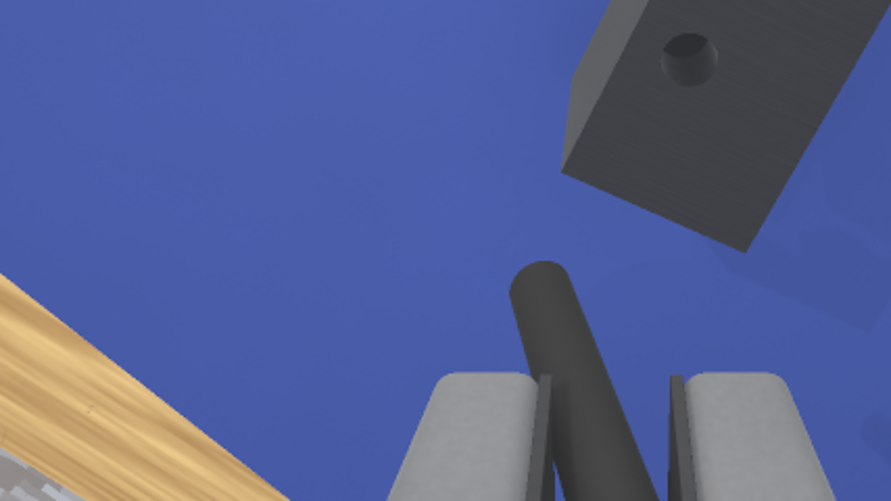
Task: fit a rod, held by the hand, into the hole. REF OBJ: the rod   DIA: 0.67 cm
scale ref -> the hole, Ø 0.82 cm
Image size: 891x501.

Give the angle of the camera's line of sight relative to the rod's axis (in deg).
35

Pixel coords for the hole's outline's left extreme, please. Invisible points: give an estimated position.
(660, 61)

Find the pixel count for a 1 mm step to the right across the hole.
7.0

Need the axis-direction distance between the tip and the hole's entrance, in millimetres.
34.6

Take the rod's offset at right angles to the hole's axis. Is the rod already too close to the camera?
No

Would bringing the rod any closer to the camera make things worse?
No

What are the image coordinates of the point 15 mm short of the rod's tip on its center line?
(572, 384)

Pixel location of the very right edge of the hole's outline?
(717, 59)

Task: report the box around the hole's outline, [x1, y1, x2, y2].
[661, 33, 717, 86]

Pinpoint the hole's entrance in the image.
(689, 60)

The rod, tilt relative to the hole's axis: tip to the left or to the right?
Left

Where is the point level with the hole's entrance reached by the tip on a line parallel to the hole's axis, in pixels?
(559, 143)

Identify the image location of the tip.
(540, 289)

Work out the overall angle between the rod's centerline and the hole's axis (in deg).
16
